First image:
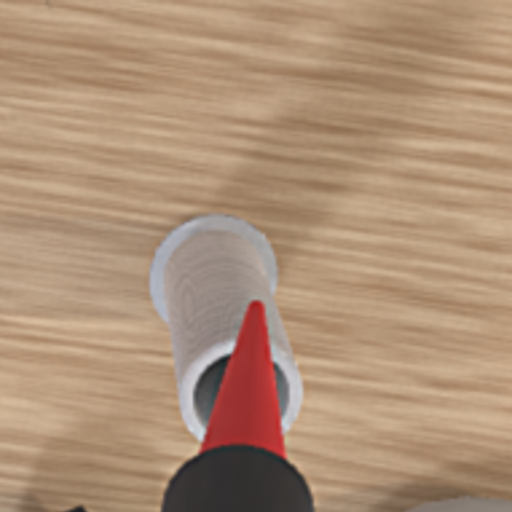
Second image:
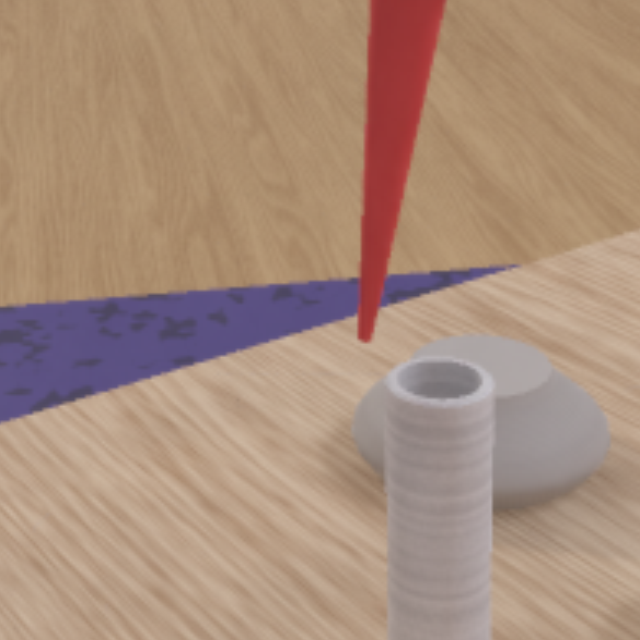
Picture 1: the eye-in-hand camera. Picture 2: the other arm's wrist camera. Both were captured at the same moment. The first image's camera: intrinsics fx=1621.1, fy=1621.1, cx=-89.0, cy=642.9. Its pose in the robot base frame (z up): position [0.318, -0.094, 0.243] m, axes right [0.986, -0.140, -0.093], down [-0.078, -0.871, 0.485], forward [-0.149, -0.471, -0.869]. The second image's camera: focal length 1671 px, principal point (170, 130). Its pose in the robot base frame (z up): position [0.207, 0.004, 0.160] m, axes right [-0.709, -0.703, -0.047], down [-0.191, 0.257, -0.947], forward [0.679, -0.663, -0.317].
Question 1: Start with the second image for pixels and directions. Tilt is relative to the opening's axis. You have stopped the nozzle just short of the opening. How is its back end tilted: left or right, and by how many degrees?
Right, 7°
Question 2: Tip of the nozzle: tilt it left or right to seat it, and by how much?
Right by 7°
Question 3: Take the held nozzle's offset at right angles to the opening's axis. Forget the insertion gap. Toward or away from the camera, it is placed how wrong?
Too much toward the camera
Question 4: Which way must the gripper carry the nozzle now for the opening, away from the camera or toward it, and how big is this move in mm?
Away from the camera, 10.9 mm.
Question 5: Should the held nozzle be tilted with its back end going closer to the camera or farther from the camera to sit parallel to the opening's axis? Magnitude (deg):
3 degrees farther
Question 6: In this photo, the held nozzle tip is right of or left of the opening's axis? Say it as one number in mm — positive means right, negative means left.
-10.0
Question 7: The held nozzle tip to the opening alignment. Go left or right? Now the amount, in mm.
10.0 mm right
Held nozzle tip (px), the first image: (256, 308)
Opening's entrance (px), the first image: (241, 397)
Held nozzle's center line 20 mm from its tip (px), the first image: (249, 377)
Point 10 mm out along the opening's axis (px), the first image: (248, 427)
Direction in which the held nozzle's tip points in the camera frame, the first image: [0.21, -0.52, 0.83]
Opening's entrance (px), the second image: (439, 379)
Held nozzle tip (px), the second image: (364, 339)
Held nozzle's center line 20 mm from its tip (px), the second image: (382, 201)
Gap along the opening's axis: 11.3 mm
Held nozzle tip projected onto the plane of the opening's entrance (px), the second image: (365, 415)
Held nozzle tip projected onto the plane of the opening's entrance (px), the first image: (247, 278)
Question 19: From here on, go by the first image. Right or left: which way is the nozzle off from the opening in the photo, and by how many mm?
Right, 4.2 mm
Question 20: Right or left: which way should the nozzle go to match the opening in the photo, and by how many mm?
Left, 4.2 mm
